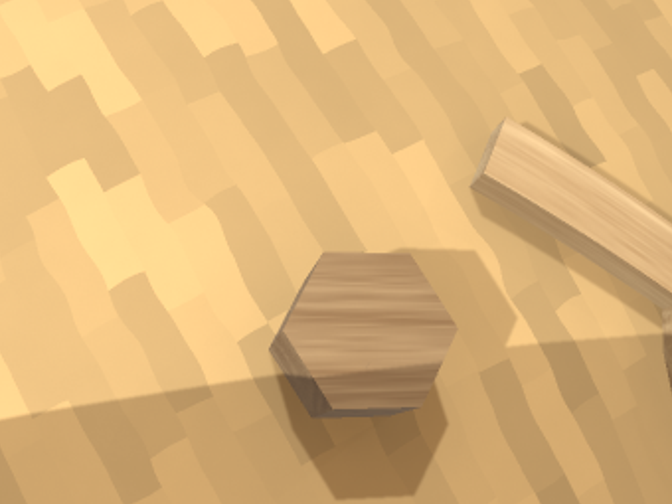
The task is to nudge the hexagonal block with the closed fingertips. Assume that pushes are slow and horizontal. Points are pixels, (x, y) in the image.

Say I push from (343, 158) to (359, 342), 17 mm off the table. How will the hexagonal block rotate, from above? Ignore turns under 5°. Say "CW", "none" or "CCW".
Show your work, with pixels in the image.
In the image, it goes mostly down.
The center of mass is at (359, 339).
The push's line passes through the center of mass.
Pushing down, through the center of mass, slides it with almost no turn.
Answer: none
